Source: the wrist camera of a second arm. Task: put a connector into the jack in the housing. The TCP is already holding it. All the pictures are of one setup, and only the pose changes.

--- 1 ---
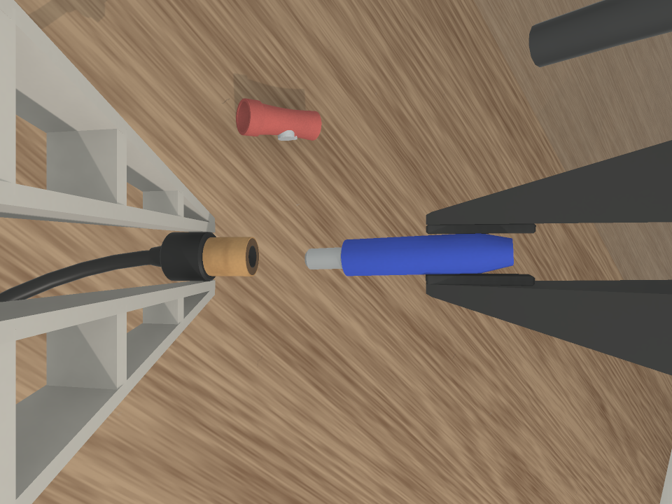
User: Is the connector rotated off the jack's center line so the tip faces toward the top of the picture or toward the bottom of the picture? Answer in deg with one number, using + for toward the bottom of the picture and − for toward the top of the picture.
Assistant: 2

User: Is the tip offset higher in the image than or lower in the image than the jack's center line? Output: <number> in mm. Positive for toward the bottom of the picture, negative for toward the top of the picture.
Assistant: 1

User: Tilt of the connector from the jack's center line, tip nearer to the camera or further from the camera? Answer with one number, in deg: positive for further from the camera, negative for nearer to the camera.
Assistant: 10

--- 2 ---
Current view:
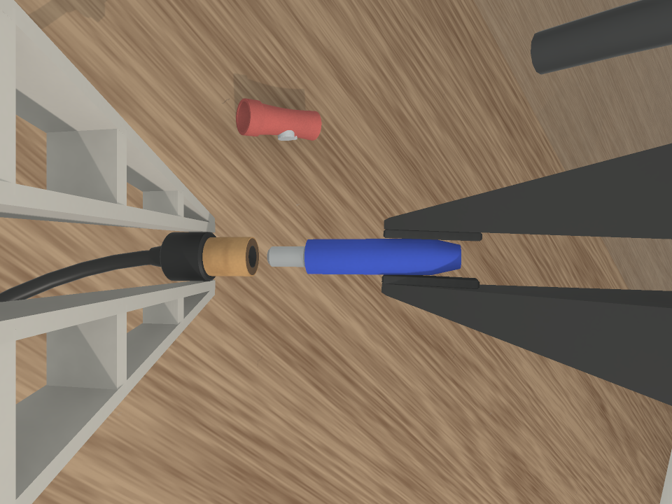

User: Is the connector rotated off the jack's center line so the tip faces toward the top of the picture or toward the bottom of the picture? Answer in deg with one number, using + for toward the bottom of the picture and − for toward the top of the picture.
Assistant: 0

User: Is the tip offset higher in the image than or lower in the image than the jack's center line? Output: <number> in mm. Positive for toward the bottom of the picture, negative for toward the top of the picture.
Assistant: 0

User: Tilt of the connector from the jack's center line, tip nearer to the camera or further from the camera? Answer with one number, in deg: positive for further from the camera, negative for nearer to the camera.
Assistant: 0

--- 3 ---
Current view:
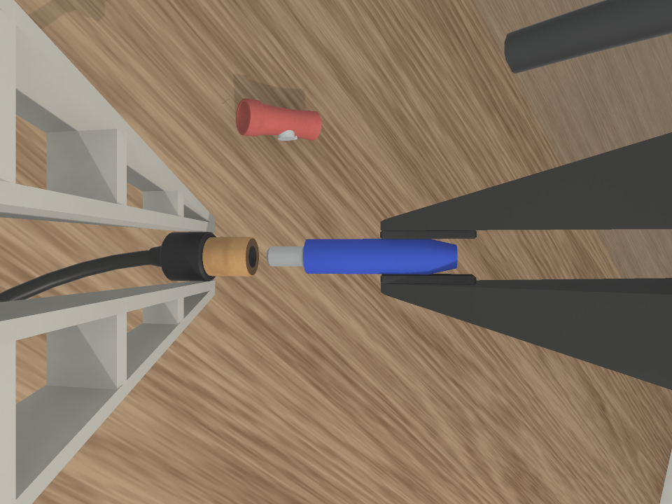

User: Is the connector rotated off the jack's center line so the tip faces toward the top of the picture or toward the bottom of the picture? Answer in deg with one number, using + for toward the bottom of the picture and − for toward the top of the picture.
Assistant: 0

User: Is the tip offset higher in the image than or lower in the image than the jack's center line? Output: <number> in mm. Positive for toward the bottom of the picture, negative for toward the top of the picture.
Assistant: 0

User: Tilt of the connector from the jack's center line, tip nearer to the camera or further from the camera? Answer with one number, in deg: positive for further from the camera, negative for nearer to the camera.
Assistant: 0

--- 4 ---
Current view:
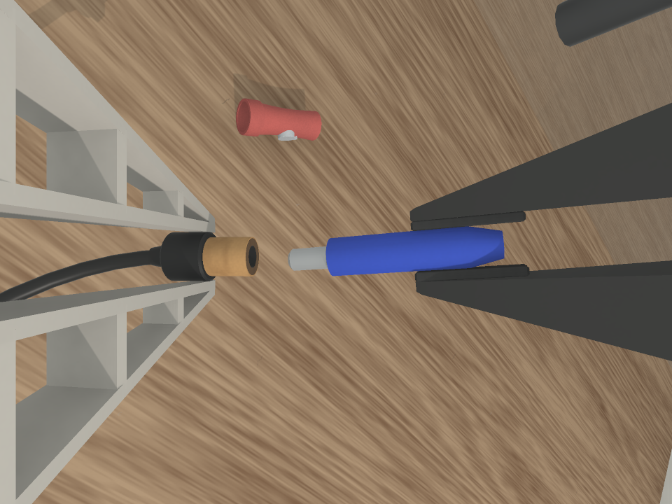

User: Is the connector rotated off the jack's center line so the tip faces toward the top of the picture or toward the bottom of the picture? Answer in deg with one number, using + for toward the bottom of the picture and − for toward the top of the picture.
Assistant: 4

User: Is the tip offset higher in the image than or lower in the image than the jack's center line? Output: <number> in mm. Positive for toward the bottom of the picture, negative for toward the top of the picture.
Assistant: 1

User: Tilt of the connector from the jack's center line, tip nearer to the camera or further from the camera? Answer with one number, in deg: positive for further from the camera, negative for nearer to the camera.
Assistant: 8
